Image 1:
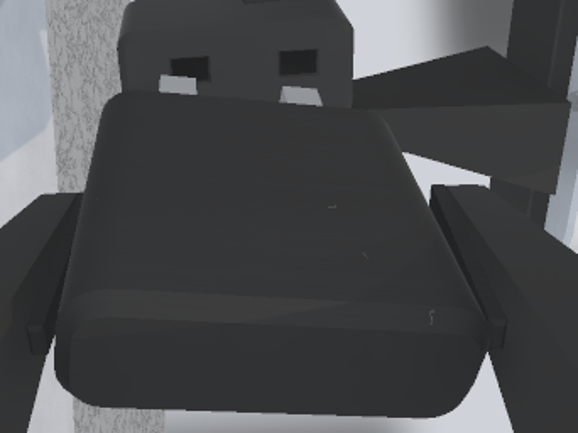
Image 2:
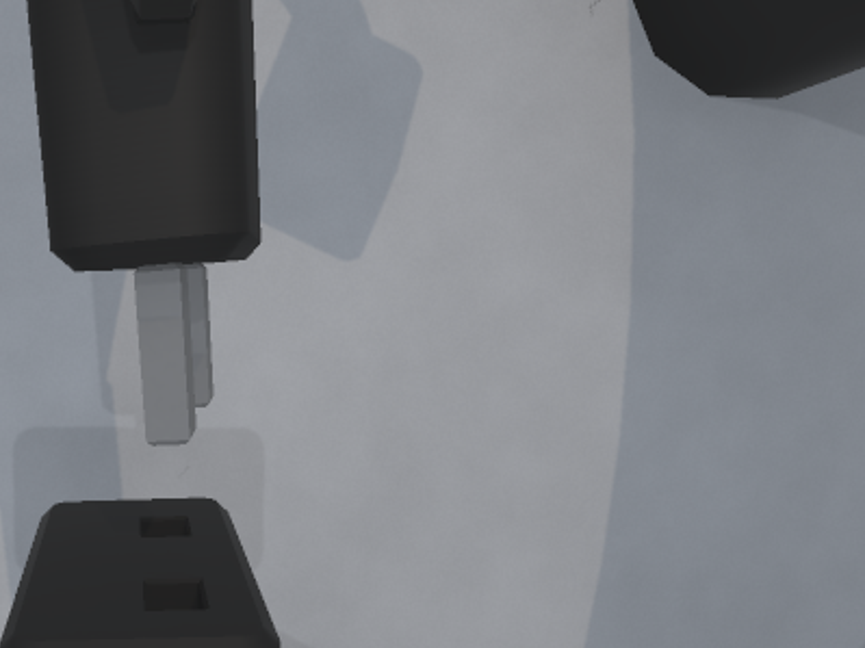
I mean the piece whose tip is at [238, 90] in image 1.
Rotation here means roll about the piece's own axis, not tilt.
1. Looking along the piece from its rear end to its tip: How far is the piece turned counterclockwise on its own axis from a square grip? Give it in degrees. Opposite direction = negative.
-10
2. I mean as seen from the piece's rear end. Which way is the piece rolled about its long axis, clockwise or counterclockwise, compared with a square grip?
Clockwise
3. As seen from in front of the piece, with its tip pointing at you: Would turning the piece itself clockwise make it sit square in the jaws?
Yes
